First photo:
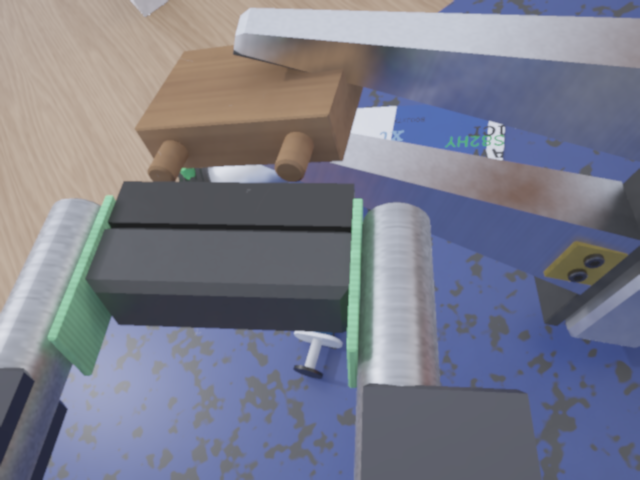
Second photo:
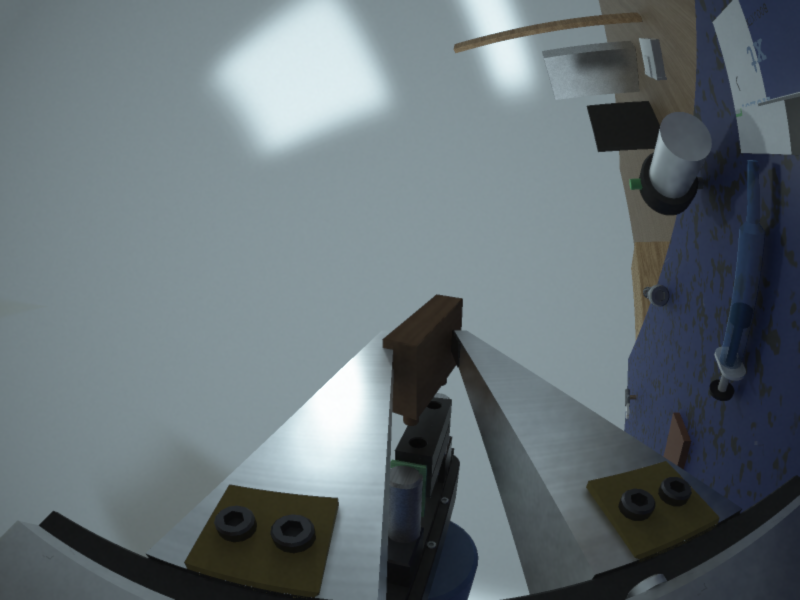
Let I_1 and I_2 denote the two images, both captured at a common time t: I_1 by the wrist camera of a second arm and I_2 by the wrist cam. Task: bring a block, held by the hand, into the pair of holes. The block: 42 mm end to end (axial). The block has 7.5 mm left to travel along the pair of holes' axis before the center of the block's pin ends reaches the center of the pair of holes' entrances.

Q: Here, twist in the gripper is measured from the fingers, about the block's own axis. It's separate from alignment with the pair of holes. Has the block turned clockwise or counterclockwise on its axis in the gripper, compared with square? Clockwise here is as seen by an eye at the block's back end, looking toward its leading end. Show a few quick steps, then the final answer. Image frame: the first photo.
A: Across its leading end, its midline runs from (148, 178) to (303, 172)
Square in the fingers, that would run from (137, 148) to (304, 202)
So it's rolled about 28° clockwise
Answer: clockwise

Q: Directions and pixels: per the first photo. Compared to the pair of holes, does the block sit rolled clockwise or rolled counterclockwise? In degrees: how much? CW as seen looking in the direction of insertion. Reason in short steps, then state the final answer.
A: Across its leading end, its midline runs from (148, 178) to (303, 172)
Matched to the pair of holes, that would run from (141, 166) to (306, 185)
So it's rolled about 12° clockwise
Answer: 12° clockwise
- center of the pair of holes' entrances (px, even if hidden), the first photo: (243, 207)
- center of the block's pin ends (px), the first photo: (221, 175)
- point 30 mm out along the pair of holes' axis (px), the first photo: (262, 112)
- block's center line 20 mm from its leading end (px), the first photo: (249, 116)
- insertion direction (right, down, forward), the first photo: [-0.07, 0.80, -0.60]
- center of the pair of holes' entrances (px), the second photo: (426, 422)
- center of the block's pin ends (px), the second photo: (426, 401)
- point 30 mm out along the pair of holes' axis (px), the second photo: (428, 360)
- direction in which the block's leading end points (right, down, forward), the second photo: [0.03, 0.93, 0.37]
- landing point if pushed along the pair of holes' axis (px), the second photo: (426, 415)
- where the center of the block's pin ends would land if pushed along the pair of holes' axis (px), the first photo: (215, 201)

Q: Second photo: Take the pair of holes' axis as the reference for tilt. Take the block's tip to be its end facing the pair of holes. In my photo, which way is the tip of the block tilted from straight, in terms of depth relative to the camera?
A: Away from the camera
